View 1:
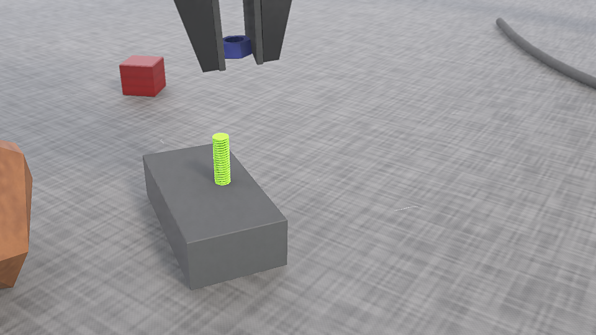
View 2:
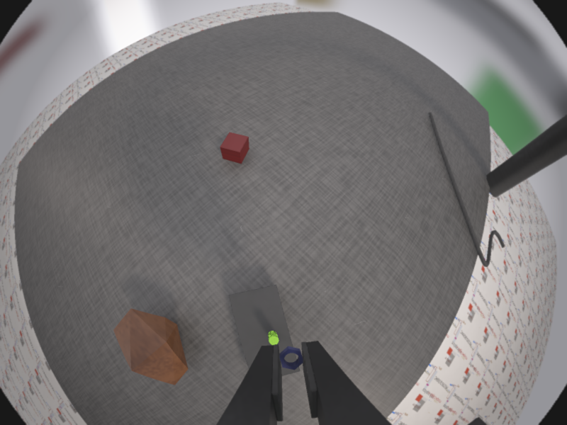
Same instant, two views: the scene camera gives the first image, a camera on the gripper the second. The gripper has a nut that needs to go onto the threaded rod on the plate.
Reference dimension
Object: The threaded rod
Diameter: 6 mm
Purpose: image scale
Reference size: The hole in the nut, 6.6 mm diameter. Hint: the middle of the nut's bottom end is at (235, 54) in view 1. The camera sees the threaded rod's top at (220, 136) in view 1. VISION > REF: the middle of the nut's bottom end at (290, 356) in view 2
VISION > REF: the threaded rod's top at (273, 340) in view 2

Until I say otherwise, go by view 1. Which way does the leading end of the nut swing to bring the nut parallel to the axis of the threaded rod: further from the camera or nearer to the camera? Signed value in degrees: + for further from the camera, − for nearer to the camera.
-1
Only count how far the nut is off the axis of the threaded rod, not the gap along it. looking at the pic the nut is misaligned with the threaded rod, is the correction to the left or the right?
to the left
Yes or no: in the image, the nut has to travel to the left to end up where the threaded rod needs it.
Yes
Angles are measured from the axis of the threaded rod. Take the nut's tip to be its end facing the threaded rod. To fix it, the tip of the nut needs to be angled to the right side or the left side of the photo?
It needs to be angled to the left side.
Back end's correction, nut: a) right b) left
a
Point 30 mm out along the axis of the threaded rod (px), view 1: (216, 53)
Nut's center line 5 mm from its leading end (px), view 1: (234, 39)
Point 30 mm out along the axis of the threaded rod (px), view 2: (277, 354)
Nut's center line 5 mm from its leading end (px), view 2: (291, 359)
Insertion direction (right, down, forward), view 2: [-0.09, 0.36, 0.93]
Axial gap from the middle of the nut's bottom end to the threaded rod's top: 29.6 mm
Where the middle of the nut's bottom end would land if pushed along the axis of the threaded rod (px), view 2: (284, 342)
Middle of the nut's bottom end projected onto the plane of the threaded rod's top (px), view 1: (238, 136)
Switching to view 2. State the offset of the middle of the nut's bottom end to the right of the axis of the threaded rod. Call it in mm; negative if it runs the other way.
6.3
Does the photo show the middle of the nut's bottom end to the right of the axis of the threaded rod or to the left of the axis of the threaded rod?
Right
